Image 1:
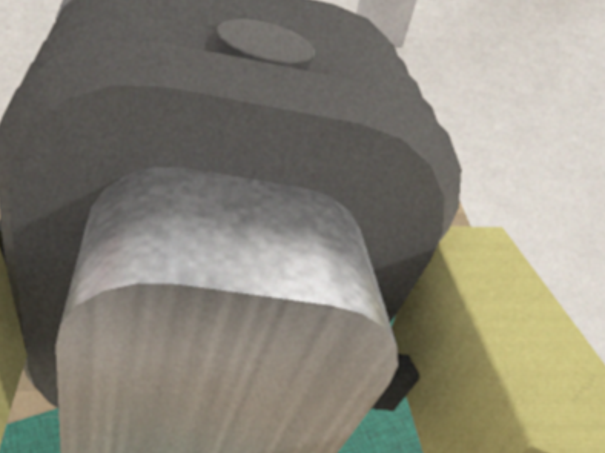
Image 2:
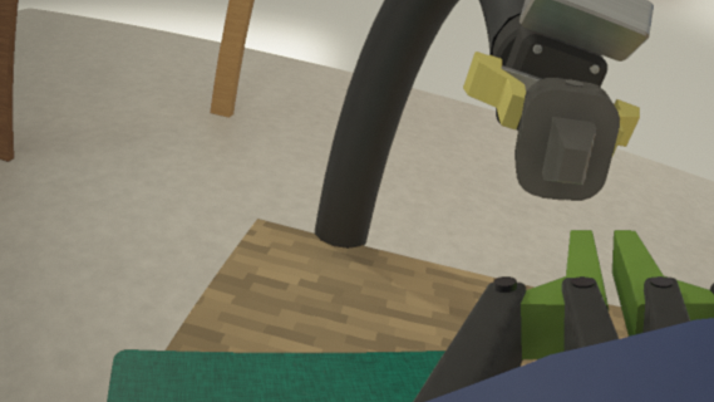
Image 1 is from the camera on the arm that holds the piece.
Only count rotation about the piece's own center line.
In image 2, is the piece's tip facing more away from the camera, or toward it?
toward

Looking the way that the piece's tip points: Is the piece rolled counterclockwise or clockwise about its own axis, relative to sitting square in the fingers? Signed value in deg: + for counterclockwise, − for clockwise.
-11

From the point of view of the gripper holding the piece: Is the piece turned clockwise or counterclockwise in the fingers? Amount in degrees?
11° clockwise

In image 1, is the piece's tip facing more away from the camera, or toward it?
away

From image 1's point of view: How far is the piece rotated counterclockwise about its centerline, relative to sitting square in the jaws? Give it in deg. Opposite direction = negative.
-11
